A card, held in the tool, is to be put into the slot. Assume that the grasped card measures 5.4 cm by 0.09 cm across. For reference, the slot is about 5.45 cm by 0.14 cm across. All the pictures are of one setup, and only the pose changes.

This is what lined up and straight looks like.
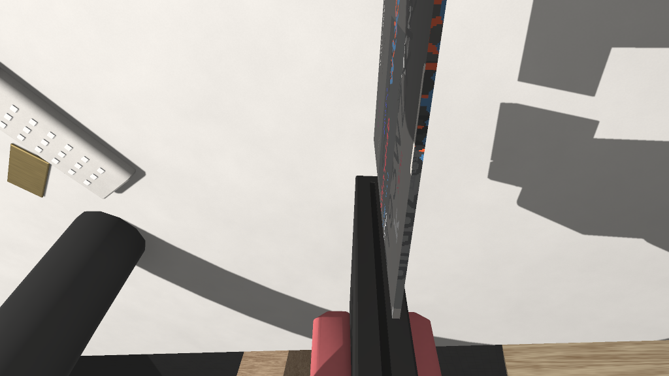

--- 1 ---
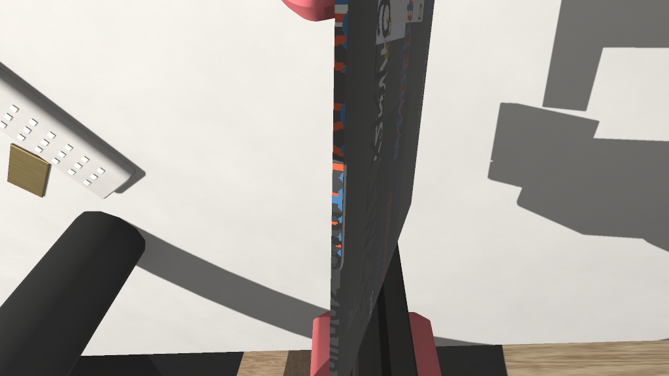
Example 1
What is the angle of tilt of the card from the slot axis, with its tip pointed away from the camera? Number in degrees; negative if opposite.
-5
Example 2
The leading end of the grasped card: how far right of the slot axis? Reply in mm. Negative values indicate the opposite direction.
1.7
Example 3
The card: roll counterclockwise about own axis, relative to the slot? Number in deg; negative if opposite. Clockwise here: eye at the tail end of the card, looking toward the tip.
-16
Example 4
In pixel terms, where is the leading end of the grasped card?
(384, 270)
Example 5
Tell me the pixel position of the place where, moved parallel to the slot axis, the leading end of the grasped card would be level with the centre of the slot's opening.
(383, 282)
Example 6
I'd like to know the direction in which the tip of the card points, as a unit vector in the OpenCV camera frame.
[-0.02, 0.91, 0.42]
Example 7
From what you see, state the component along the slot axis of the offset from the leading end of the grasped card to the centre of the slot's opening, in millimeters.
2.6

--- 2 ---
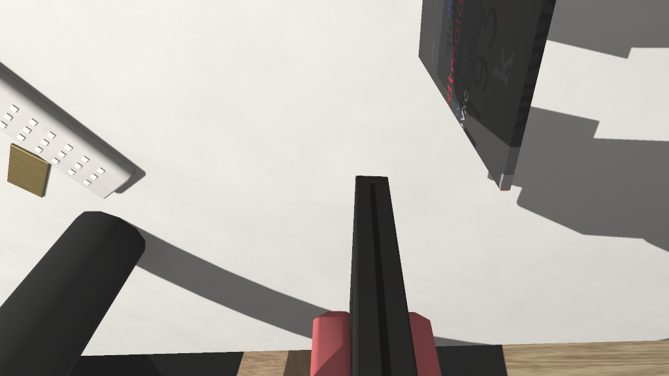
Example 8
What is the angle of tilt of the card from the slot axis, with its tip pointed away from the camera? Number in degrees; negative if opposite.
2
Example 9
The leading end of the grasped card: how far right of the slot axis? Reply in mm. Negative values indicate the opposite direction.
8.2
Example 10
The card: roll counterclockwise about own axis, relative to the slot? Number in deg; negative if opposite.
0
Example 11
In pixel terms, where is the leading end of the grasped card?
(445, 98)
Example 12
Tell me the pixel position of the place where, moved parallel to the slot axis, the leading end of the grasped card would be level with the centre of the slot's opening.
(420, 251)
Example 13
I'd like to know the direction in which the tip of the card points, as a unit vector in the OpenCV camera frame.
[0.04, 0.85, 0.53]
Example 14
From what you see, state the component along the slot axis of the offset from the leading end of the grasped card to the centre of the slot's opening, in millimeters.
30.5
